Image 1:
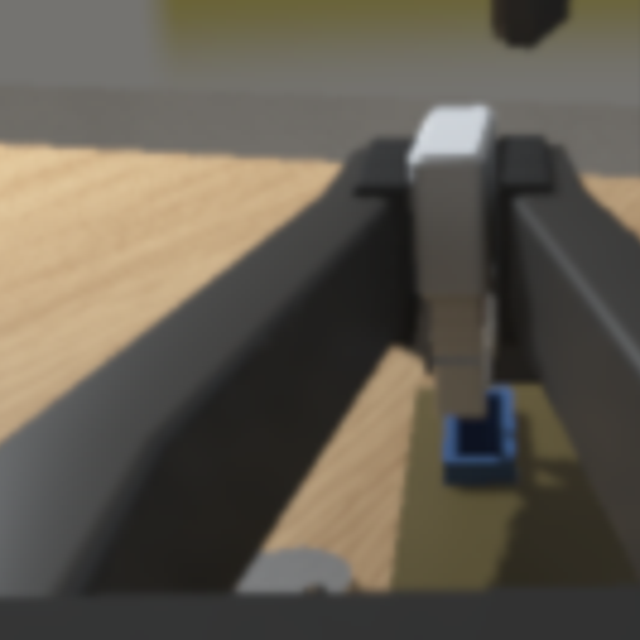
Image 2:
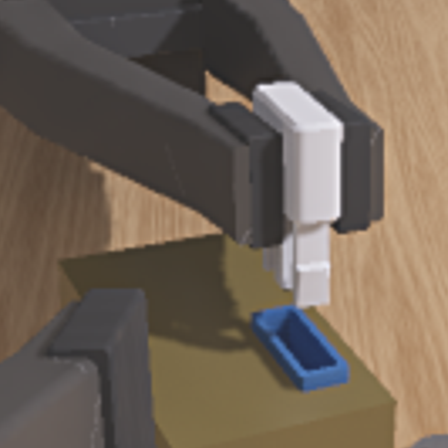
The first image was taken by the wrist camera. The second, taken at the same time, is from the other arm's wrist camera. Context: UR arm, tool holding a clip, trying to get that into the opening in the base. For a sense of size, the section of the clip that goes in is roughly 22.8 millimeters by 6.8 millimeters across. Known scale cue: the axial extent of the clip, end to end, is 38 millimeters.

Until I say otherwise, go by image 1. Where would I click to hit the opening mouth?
[479, 422]
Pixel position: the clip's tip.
[466, 382]
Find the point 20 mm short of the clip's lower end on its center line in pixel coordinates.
[460, 251]
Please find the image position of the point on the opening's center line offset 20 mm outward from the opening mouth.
[476, 295]
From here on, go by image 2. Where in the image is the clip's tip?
[294, 284]
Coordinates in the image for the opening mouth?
[298, 339]
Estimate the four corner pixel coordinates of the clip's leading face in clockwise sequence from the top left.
[262, 266], [293, 262], [328, 303], [295, 308]
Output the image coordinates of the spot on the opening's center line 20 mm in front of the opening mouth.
[300, 249]
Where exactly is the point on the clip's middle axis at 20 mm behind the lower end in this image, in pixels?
[295, 190]
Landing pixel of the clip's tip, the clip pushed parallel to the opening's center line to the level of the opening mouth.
[293, 323]
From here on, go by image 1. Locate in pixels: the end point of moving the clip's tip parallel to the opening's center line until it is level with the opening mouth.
[468, 440]
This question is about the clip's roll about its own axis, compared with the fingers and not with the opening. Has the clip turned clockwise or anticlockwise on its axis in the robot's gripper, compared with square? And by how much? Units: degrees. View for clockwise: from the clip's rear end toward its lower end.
3° clockwise
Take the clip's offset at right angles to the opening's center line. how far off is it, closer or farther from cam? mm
closer, 6.1 mm
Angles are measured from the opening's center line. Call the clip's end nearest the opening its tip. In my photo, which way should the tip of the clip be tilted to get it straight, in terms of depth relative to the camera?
Toward the camera
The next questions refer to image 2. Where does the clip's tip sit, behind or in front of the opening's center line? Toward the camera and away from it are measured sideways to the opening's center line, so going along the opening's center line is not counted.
Behind
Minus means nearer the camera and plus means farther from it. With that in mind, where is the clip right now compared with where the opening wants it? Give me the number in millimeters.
+6.2 mm
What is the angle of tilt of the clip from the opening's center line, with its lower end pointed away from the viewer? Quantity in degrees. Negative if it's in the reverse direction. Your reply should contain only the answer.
-4
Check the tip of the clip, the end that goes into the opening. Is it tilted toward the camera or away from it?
Toward the camera
